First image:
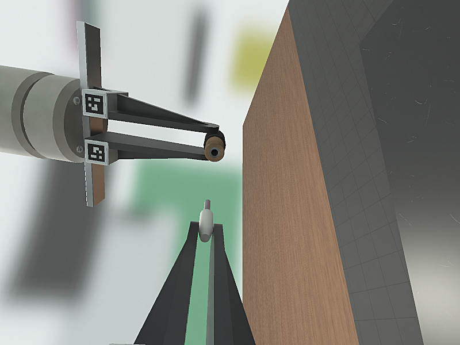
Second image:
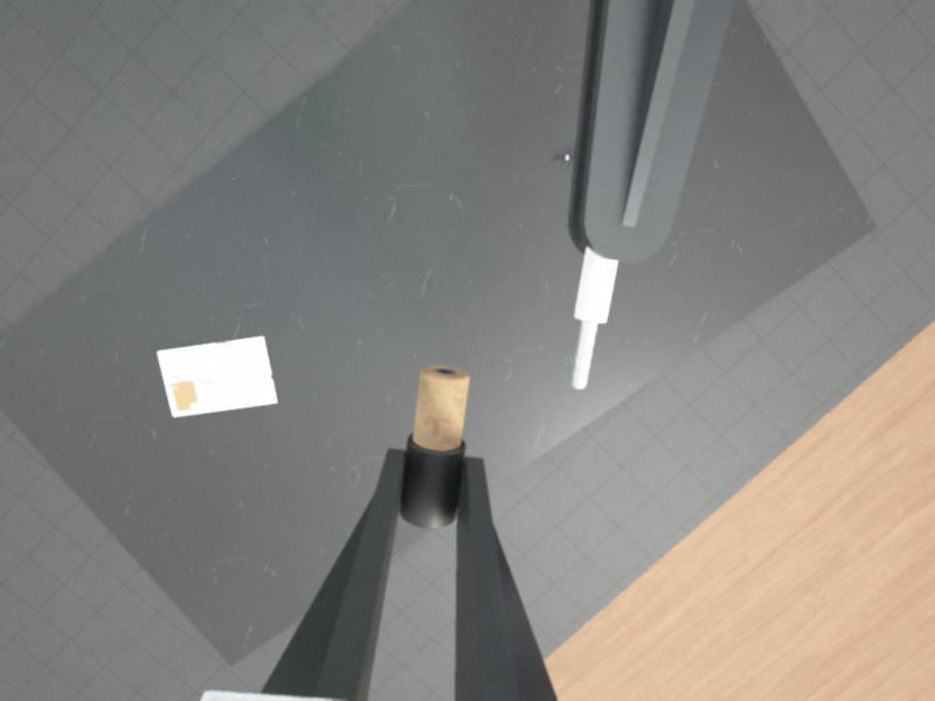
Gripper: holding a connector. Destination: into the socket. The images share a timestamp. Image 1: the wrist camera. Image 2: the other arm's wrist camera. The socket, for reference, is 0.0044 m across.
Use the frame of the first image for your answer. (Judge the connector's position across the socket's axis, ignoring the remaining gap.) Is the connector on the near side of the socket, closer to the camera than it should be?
No
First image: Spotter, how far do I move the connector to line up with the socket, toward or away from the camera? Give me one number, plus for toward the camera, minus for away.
+34.5 mm
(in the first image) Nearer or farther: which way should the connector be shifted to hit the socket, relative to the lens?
Nearer
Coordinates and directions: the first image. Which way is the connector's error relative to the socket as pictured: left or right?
Left
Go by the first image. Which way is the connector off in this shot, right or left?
It's off to the left.
